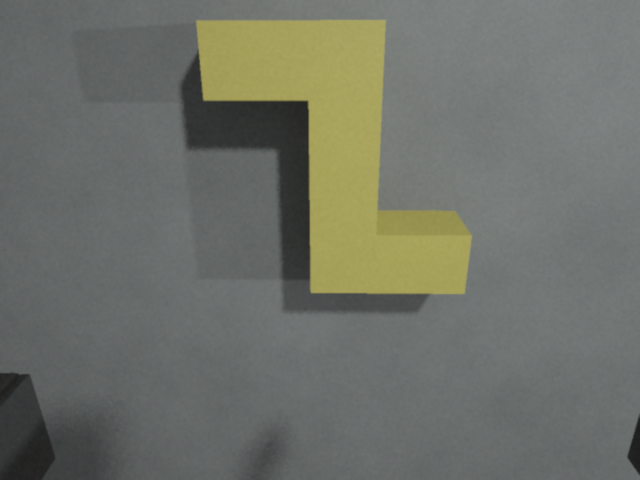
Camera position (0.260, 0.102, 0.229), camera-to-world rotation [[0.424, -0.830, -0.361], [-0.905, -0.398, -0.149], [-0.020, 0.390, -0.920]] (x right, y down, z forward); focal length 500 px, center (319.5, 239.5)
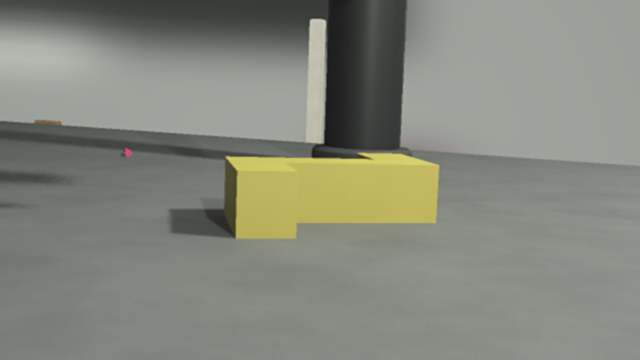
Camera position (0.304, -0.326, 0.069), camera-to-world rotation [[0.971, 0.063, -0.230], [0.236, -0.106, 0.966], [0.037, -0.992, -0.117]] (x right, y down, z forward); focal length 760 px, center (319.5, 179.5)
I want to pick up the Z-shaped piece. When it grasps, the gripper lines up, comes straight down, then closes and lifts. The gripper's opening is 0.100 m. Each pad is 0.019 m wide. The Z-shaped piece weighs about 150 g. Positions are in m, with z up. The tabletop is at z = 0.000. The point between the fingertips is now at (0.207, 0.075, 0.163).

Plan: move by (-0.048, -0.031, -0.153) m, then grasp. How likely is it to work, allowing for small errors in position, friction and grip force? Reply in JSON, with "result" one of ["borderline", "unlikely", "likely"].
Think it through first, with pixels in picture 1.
Open fingertips: (246, 285) and (448, 283)
Their height above the table: 0.010 m
Way in: a finger hits the Z-shaped piece at (460, 293).
Answer: {"result": "unlikely"}

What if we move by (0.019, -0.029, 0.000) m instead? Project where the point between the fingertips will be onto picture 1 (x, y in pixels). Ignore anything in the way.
(547, 392)

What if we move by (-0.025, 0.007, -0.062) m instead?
(276, 319)

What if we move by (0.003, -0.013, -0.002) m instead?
(411, 420)

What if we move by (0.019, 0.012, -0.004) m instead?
(318, 285)
